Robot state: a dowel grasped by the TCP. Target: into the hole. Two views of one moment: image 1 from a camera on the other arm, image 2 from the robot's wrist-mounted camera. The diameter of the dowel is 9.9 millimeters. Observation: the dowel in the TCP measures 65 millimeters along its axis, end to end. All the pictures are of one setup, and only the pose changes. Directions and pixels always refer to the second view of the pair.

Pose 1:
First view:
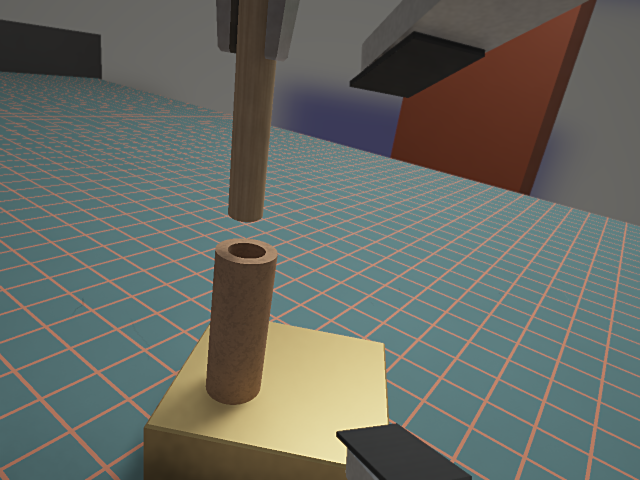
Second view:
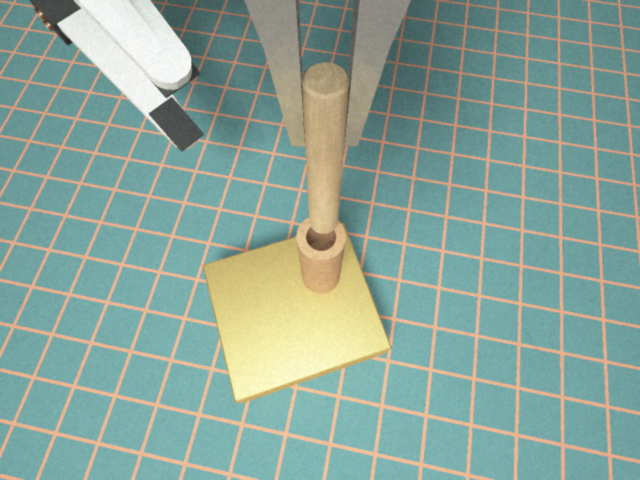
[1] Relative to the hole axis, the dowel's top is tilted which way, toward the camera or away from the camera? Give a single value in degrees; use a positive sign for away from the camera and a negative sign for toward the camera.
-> +3
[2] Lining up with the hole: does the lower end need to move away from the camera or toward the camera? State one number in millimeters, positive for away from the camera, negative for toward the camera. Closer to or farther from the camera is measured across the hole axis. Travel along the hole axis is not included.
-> -1.3
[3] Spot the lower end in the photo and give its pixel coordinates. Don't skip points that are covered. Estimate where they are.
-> x=323, y=221

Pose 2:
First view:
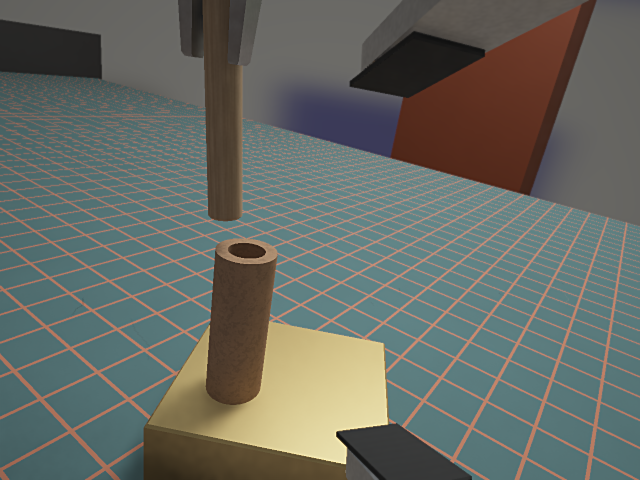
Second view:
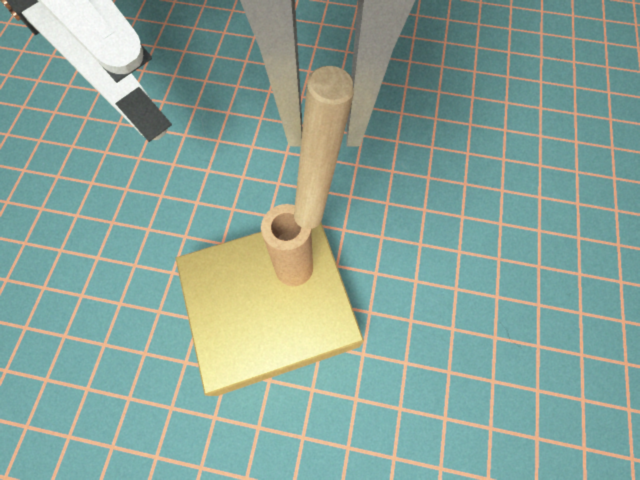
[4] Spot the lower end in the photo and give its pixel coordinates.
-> x=308, y=216

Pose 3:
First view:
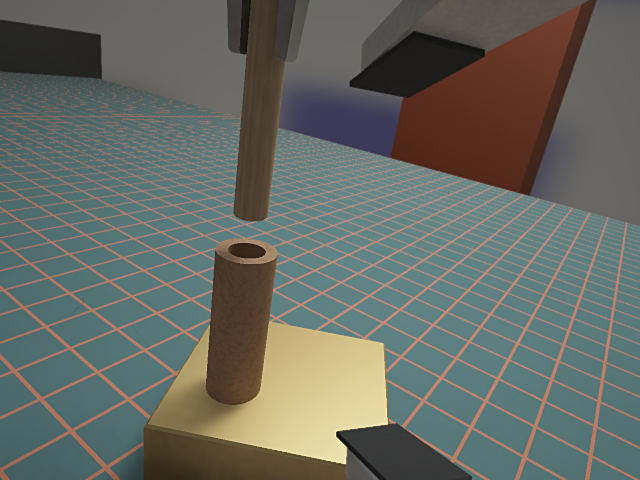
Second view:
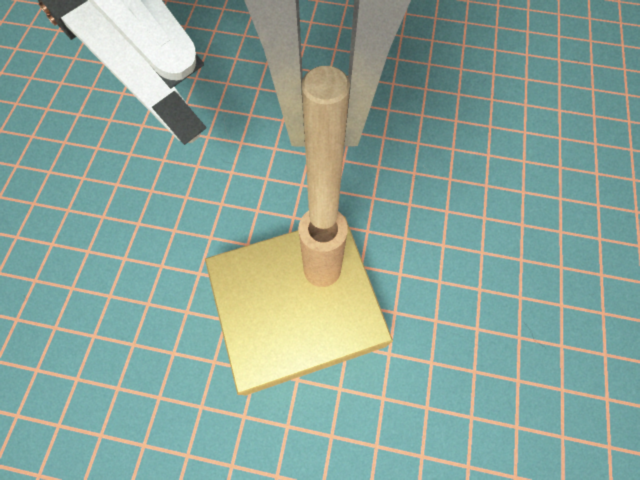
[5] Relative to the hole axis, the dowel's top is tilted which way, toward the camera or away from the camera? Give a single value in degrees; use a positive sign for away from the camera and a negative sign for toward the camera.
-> 0
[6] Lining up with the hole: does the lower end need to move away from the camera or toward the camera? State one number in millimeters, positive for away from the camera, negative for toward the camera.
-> 0.0
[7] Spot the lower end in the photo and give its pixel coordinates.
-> x=323, y=216

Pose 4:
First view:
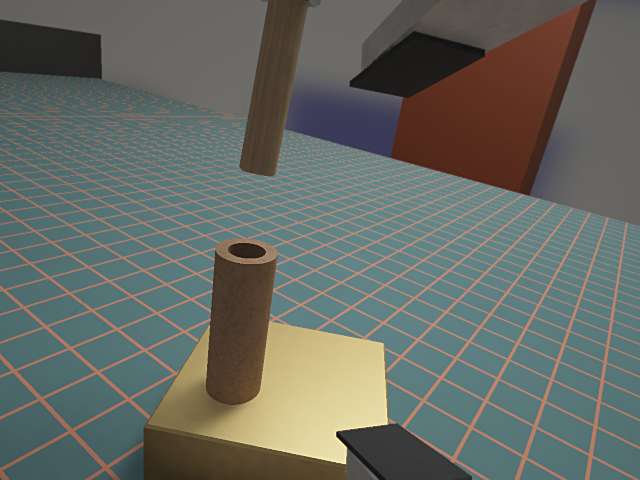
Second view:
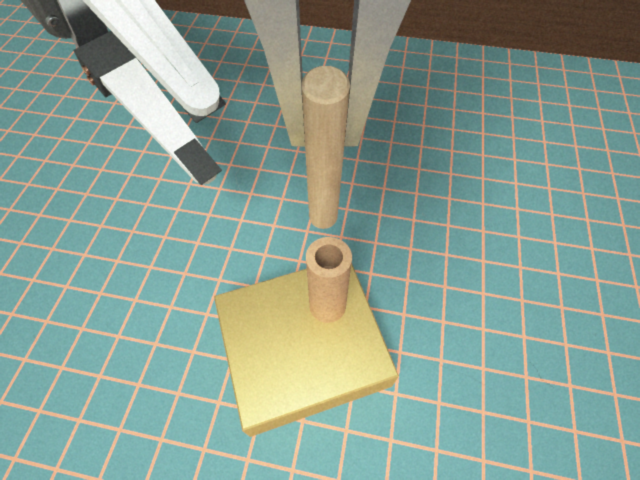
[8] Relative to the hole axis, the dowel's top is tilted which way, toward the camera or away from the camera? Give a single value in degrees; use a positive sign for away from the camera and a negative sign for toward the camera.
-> -10
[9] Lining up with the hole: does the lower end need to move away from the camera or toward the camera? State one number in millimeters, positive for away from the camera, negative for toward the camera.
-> -2.4
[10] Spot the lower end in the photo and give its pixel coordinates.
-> x=323, y=216
